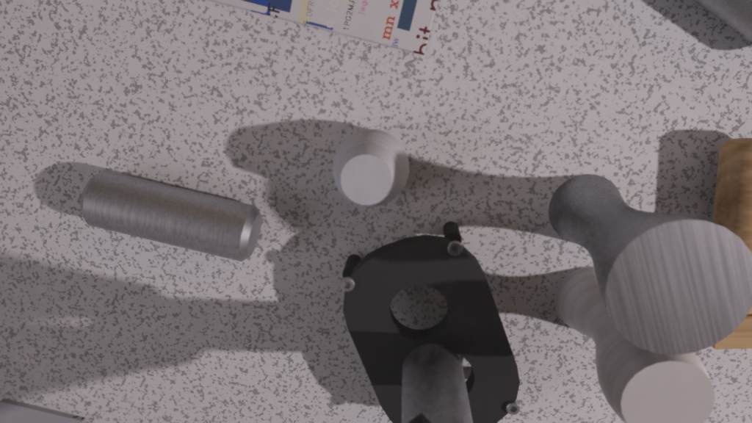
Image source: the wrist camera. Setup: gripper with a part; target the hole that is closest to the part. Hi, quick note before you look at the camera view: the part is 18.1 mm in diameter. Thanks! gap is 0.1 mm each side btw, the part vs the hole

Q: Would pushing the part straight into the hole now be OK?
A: No. Shift the part 3.6 mm right and 6.3 mm away from the camera. Then guide it straight in.
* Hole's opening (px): [444, 378]
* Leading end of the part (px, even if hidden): [432, 367]
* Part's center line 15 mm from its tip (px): [434, 397]
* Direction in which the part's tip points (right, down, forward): [0.05, -0.28, 0.96]
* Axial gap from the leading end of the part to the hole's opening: 3.7 mm
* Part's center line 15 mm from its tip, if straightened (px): [434, 396]
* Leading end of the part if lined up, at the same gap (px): [445, 384]
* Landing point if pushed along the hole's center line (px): [431, 360]
